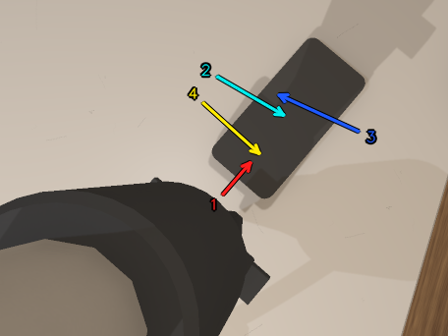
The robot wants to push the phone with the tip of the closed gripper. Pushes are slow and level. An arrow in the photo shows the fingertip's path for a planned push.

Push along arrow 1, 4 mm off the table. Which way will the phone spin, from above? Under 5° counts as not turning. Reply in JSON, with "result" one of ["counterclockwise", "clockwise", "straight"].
{"result": "straight"}
